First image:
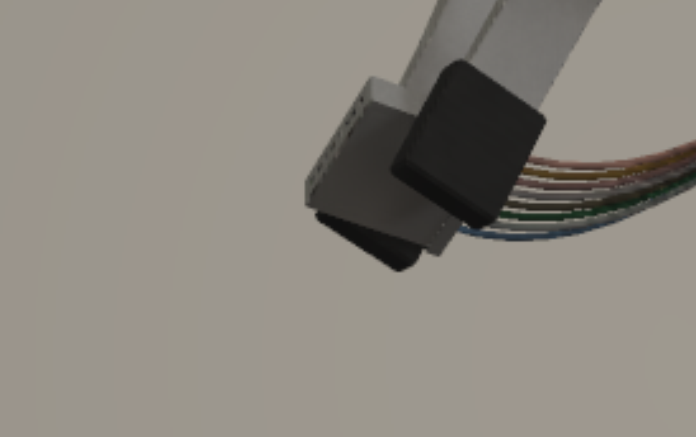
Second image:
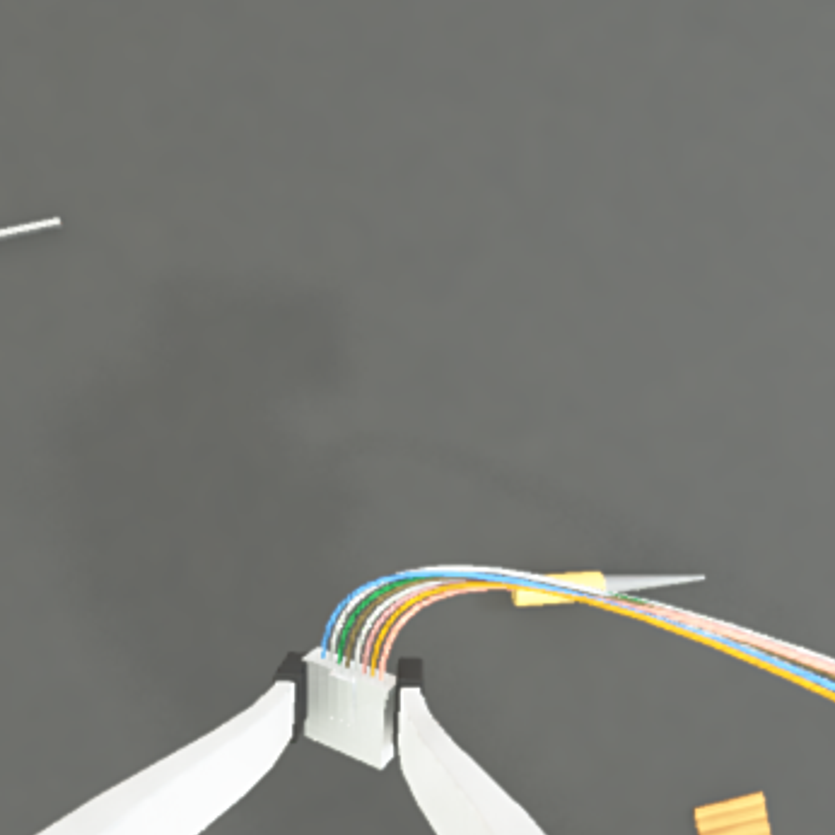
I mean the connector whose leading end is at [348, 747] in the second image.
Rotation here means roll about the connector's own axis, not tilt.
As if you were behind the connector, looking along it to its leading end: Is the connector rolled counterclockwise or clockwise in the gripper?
Clockwise
